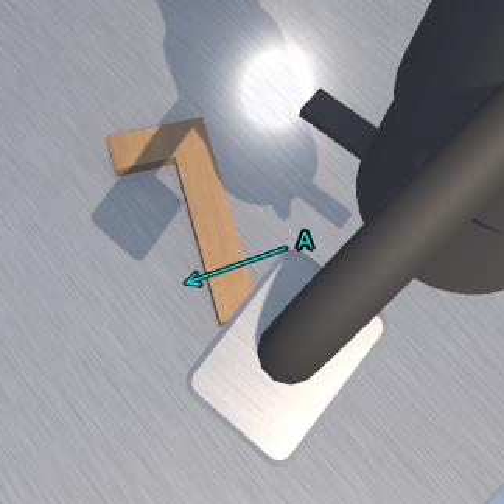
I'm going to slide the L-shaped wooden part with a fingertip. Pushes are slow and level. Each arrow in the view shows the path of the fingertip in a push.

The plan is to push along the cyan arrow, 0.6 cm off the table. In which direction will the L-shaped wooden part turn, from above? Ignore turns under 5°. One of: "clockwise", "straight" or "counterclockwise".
clockwise
